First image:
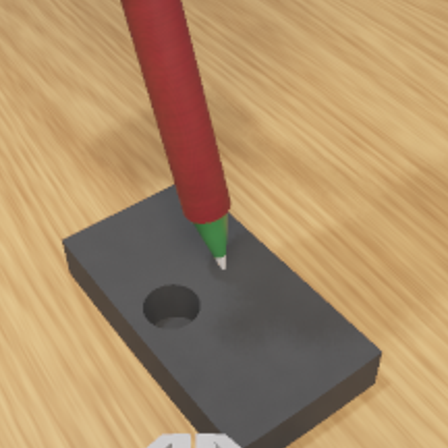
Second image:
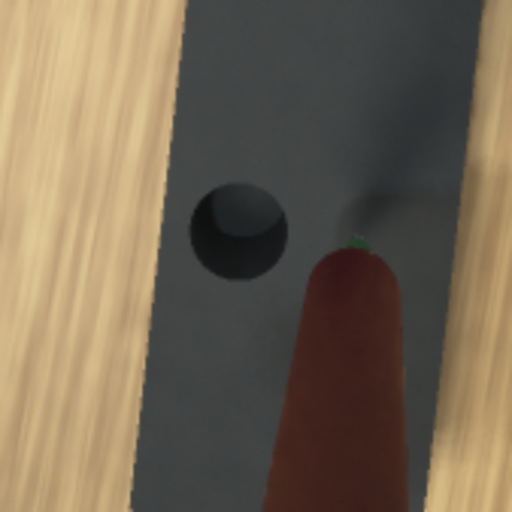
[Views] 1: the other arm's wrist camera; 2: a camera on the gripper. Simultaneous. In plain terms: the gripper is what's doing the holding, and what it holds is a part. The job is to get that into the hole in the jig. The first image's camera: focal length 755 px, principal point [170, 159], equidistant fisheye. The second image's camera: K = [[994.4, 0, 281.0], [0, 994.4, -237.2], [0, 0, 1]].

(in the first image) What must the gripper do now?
Swing the part's tail end 9° to the right and 3° nearer to the camera, pivoting on its leading end. Move the part 21 mm to the left and 16 mm nearer to the camera. Then slide it straight in.
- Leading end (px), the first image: [223, 268]
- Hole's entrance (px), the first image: [171, 306]
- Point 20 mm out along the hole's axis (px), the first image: [167, 272]
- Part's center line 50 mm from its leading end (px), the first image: [197, 171]
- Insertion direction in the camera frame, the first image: [0.07, 0.77, 0.64]
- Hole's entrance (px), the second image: [238, 231]
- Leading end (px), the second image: [357, 238]
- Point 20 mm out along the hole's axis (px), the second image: [233, 278]
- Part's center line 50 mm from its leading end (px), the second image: [350, 336]
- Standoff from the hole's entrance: 2 mm
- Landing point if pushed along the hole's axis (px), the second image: [357, 234]
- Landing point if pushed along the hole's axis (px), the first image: [223, 271]
